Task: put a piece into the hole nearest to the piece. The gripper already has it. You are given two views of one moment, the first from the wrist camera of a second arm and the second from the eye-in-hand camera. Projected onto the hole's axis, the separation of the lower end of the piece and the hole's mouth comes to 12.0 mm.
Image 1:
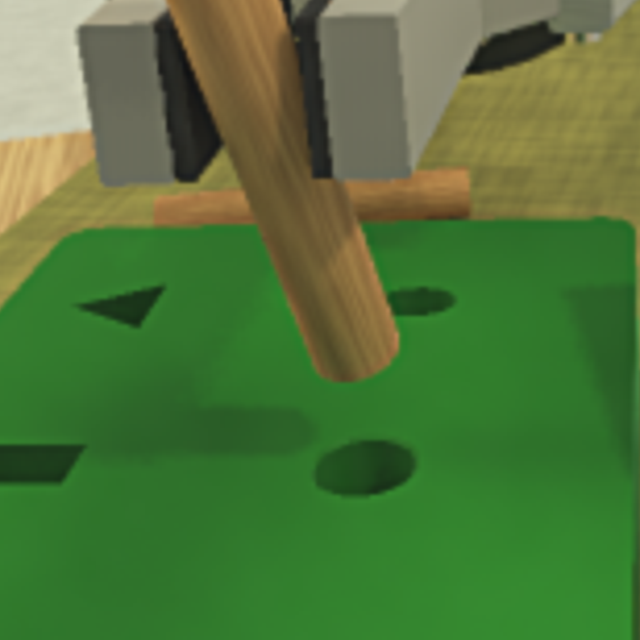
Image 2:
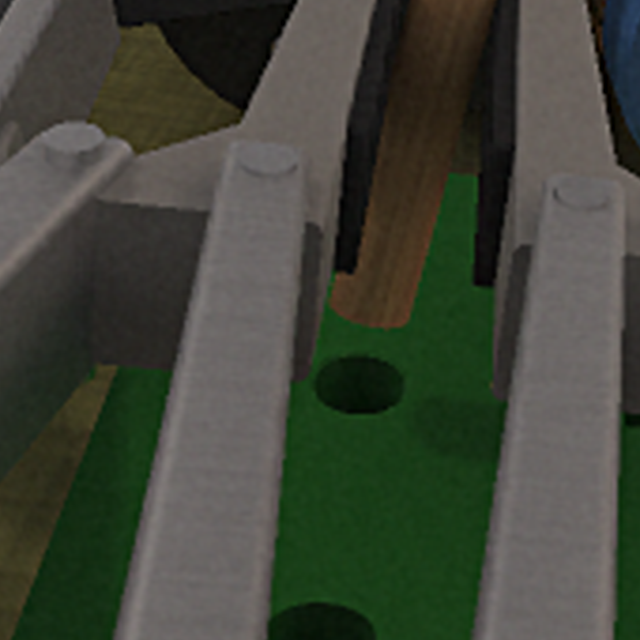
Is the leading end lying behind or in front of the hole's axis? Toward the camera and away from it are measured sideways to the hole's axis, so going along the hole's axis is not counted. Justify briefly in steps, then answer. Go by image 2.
Image 2: leading end at (369, 310), hole at (360, 381)
Image 1: leading end at (356, 349), hole at (364, 464)
Let g be the gap along the axis, d the offset away from image 2's camera, and s the offset to the right in image 2
s ≈ 0.1 mm
In image 2 it looks 7.8 mm out along the axis: 0.78 g + 0.63 d = 7.8
In image 1 it looks 11.5 mm out along the axis: 0.85 g - 0.52 d + 0.11 s = 11.5
Solving: g = 12.0 mm, d = -2.5 mm
=> In front
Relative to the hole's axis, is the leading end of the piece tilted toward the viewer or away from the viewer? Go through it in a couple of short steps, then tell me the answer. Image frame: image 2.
If it were straight, the piece would be seen about 54° from end-on
It's seen about 69° from end-on
Its back end leans 69 - 54 = 15° away from the viewer, so its leading end points toward the viewer
=> Toward
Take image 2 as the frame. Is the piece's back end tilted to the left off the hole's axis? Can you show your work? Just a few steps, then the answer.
Leading end at (369, 310)
30 mm back along its center line: (436, 60)
If it were straight, that would be at (395, 78)
The difference has a component of 40.5 px to the right
At about 9.17 px/mm, that's 40.5 / 9.17 = 4.4 mm
Its back end leans asin(4.4 / 30) = 8° that way, so its leading end points to the left
=> No
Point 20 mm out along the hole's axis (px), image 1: (346, 291)
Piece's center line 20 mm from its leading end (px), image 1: (299, 200)
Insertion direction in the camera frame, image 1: [0.07, 0.95, 0.31]
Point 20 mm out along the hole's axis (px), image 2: (376, 239)
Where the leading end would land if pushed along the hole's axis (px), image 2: (359, 395)
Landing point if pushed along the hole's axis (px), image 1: (367, 451)
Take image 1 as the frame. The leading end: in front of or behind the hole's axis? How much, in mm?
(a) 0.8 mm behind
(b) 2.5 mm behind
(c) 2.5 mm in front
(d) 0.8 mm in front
b
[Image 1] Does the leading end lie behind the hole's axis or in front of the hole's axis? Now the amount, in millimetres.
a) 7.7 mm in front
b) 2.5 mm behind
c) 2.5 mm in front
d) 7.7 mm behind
b
